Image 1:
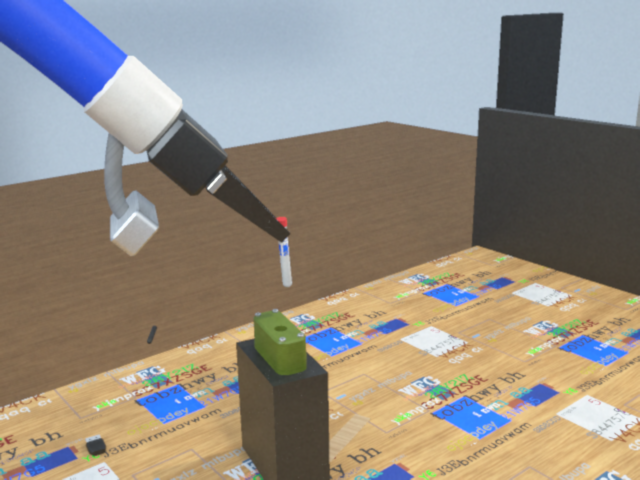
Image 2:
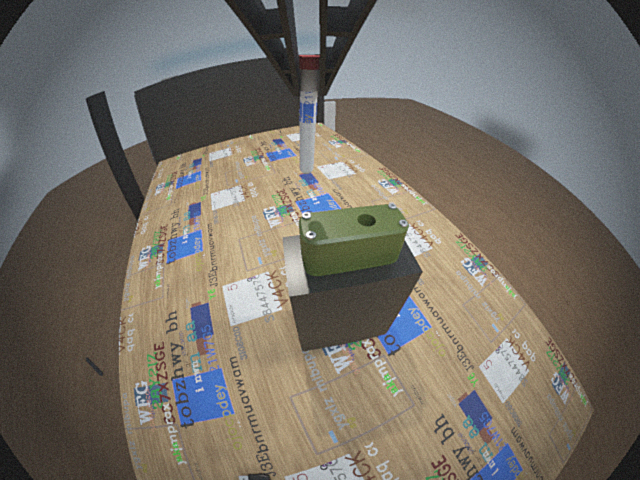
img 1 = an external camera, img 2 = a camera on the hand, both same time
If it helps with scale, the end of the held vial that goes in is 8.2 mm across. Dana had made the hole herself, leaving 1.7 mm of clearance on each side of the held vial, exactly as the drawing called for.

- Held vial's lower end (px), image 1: (287, 286)
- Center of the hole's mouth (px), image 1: (280, 328)
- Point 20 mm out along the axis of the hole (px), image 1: (279, 307)
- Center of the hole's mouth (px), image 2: (366, 220)
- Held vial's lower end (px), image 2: (306, 172)
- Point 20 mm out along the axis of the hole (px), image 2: (371, 192)
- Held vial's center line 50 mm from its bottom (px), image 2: (308, 88)
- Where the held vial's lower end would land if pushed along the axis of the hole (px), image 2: (307, 204)
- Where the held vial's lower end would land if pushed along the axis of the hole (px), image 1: (288, 310)

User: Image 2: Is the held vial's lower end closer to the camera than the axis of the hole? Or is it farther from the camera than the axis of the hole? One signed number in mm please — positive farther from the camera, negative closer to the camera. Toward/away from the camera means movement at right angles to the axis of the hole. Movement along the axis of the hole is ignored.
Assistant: 12.1

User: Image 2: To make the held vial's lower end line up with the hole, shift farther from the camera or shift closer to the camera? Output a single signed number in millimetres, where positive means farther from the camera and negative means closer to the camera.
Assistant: -12.1

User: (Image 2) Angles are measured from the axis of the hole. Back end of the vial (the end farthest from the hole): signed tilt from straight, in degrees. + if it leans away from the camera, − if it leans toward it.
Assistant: -4°

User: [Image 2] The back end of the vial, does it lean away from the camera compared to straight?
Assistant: No

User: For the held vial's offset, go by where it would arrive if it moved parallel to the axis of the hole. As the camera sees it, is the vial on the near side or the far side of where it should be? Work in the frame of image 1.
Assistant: the far side

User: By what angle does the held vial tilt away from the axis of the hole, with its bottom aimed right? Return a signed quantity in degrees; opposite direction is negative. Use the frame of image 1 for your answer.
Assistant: 3
